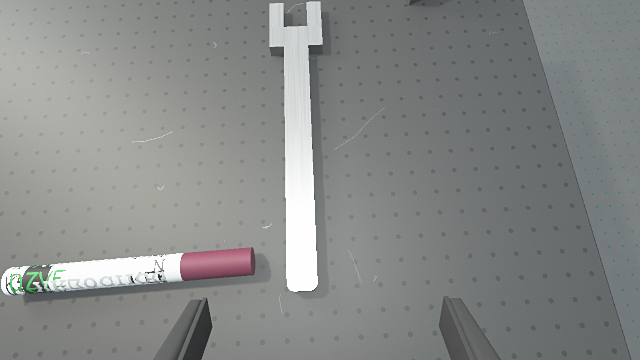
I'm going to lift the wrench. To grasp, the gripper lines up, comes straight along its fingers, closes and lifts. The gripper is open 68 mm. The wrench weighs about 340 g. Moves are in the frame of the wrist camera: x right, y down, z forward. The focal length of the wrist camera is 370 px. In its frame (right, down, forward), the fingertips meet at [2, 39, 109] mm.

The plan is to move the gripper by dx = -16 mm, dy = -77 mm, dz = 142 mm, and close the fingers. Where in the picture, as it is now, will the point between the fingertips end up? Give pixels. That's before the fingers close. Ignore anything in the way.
[299, 123]

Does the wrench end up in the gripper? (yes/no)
yes
